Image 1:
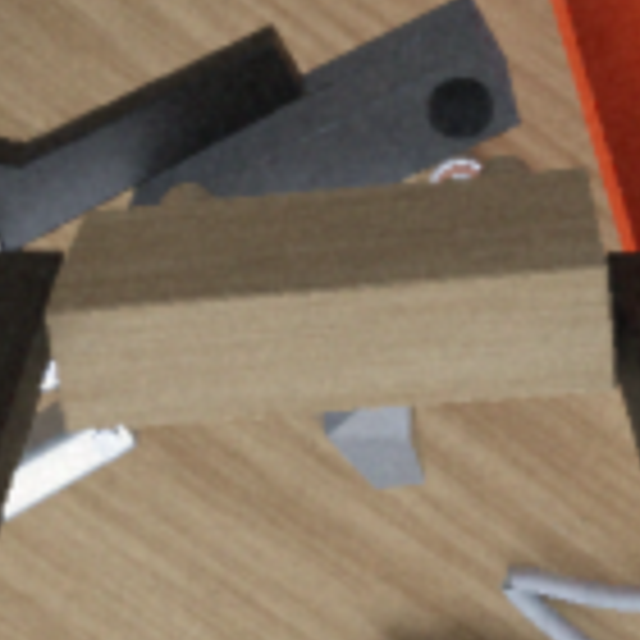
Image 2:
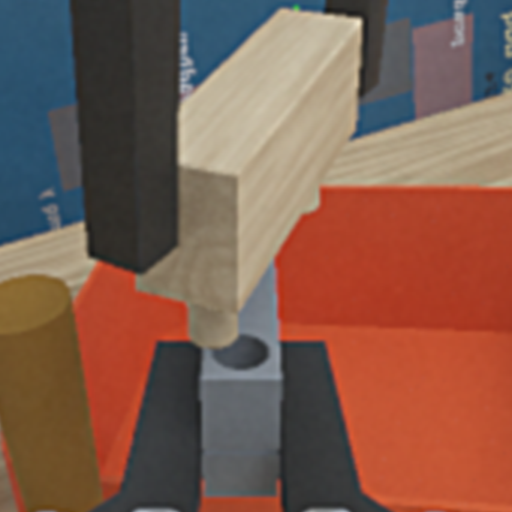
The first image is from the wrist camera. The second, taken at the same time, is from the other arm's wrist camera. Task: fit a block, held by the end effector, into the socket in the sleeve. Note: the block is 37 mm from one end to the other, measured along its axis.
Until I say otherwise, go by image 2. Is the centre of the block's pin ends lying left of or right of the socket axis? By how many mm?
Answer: 3 mm right

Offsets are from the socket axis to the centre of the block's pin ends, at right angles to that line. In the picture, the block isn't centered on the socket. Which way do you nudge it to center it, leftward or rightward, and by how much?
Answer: Leftward, 3 mm

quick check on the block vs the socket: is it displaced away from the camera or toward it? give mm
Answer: away from the camera, 3 mm

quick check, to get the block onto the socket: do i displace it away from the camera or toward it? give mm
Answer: toward the camera, 3 mm

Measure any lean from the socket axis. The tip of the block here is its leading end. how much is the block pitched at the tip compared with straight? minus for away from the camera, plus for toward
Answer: -2.5°

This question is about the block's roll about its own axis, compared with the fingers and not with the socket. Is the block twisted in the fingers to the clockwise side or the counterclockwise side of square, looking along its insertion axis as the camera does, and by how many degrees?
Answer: the counterclockwise side, 7.9 degrees

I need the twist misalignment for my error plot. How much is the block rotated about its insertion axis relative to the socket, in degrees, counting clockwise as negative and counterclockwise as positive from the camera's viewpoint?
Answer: -21.3°

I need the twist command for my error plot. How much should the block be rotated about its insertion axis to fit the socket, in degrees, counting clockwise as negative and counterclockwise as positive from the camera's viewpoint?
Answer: 21.3°
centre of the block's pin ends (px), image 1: (346, 193)
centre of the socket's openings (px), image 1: (319, 177)
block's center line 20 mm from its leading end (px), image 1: (338, 272)
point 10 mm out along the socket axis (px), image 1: (316, 212)
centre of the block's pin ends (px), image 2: (260, 263)
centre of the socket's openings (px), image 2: (240, 276)
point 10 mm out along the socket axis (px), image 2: (240, 227)
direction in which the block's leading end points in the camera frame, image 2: [0.00, 0.90, 0.44]
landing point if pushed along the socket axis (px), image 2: (260, 269)
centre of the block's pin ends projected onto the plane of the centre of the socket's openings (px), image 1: (346, 189)

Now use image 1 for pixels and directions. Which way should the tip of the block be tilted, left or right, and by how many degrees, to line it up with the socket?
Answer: Left, 2.1 degrees

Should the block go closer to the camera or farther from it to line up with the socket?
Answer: Closer
